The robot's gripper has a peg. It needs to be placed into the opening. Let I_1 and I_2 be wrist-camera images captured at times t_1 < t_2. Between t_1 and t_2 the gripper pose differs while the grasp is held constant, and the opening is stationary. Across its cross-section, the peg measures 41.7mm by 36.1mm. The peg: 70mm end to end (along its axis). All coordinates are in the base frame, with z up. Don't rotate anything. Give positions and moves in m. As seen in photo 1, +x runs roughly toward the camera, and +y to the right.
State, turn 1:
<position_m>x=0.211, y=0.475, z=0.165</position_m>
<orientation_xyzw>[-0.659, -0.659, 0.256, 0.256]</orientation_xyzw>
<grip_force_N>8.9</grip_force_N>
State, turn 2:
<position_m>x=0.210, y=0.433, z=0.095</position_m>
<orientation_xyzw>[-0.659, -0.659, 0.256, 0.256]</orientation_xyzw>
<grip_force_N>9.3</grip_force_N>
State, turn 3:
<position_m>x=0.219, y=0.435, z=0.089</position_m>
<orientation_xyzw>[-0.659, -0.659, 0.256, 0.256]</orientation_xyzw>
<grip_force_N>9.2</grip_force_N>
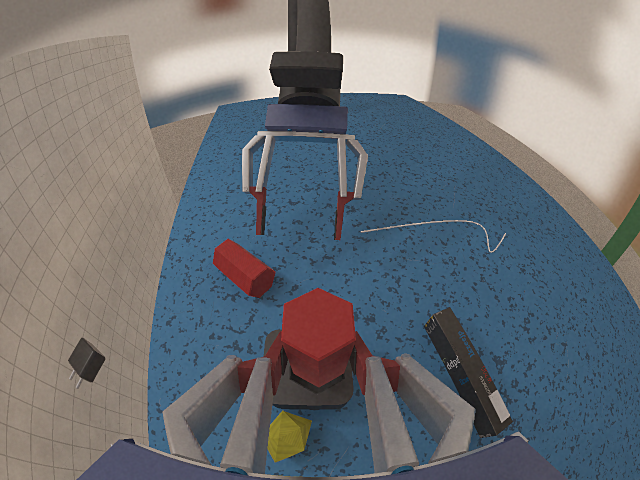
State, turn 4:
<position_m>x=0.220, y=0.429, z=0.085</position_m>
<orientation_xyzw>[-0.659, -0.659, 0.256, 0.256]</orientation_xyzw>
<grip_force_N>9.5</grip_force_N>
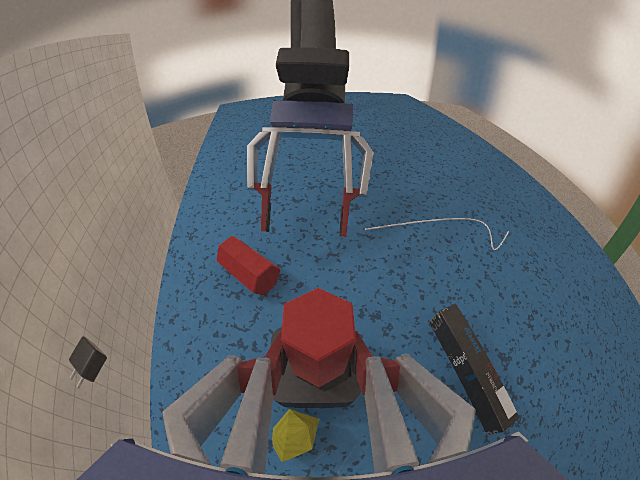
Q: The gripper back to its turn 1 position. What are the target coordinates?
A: x=0.211, y=0.475, z=0.165
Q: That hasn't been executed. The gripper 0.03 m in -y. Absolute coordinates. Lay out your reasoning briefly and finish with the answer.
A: Now at x=0.220, y=0.429, z=0.085
Move by x=0.000, y=-0.030, z=0.000
x: 0.220 + 0.000 = 0.220
y: 0.429 - 0.030 = 0.399
z: 0.085 + 0.000 = 0.085
So: x=0.220, y=0.399, z=0.085
